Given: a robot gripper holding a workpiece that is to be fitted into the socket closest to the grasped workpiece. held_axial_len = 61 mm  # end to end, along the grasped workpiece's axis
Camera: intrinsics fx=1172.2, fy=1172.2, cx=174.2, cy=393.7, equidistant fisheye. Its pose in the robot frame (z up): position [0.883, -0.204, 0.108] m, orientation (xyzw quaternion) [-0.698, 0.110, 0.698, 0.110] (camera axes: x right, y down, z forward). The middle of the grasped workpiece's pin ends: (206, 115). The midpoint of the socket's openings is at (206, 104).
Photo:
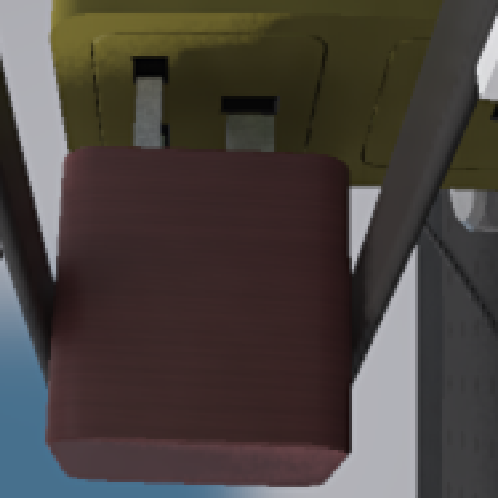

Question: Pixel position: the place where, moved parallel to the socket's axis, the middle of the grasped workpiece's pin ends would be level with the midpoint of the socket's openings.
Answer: (206, 98)
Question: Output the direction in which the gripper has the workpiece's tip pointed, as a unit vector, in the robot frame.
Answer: [0.09, 0.99, -0.03]
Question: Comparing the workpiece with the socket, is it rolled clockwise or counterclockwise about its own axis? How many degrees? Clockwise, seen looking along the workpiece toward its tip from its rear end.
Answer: 0.0°
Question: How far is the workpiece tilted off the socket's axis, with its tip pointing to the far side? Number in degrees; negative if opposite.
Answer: -5.3
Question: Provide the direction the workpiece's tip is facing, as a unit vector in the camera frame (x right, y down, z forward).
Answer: [0.03, -0.98, 0.22]
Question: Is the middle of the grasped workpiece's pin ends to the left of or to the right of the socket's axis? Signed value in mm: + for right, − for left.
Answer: 0
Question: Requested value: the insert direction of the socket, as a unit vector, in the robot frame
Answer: [0.00, 1.00, 0.00]
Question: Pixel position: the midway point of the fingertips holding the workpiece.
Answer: (199, 360)
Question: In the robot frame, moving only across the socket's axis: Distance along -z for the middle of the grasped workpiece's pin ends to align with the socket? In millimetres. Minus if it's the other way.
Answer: 0
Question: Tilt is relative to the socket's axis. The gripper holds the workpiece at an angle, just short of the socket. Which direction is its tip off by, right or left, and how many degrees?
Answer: Right, 2.1 degrees
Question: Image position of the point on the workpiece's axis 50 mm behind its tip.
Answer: (198, 399)
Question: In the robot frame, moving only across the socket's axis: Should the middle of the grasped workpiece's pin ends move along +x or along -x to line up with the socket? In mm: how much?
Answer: -x, 2 mm
